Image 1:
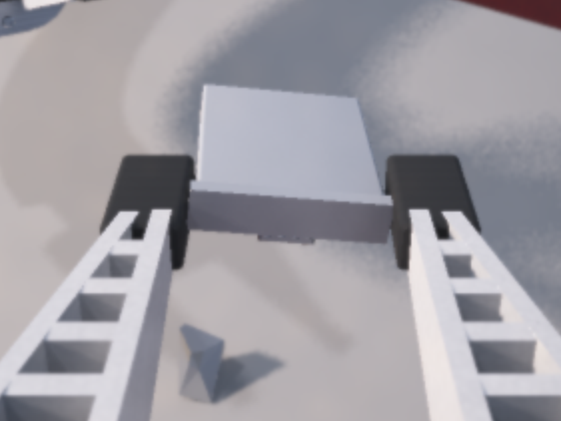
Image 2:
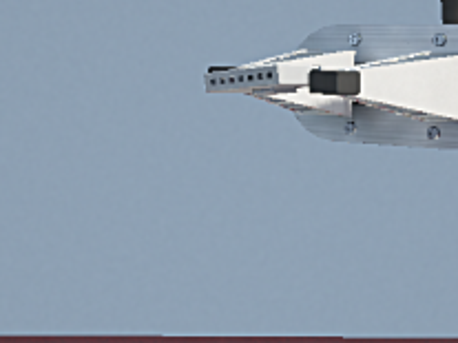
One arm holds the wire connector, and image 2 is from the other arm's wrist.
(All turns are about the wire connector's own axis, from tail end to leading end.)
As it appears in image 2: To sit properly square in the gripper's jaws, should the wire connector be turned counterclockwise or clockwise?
clockwise
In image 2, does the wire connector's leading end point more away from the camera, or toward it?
toward
